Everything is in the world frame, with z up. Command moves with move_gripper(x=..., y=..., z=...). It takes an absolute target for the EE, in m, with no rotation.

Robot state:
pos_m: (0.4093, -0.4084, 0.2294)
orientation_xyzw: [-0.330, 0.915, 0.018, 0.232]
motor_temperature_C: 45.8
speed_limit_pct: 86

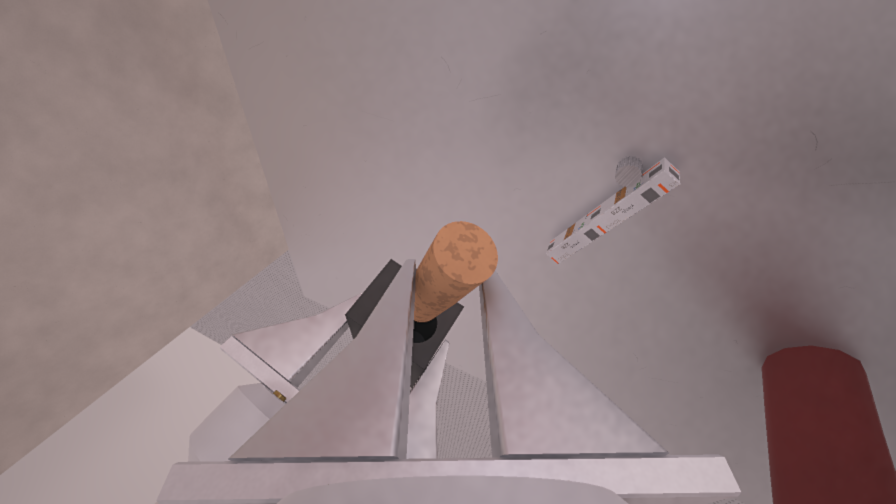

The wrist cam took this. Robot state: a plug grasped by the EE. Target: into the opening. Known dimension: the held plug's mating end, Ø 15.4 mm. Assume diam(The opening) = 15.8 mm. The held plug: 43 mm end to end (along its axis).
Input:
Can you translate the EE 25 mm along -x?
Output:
move_gripper(x=0.3843, y=-0.4084, z=0.2294)
